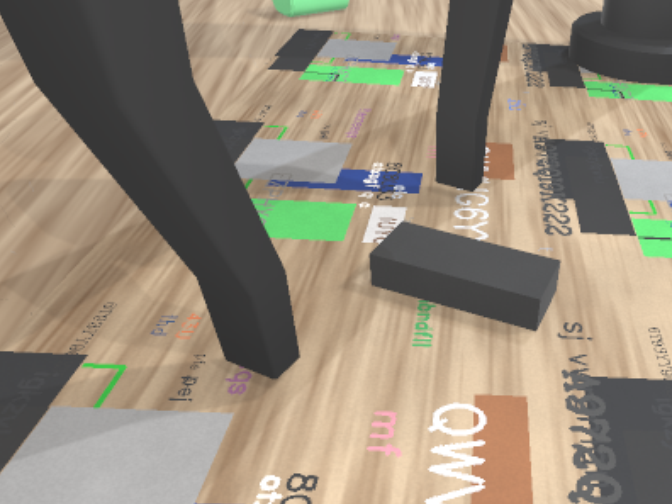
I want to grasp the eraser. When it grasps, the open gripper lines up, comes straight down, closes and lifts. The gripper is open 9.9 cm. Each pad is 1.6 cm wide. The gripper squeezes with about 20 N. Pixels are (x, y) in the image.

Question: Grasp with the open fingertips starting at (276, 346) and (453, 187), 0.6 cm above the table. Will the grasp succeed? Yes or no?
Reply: Yes
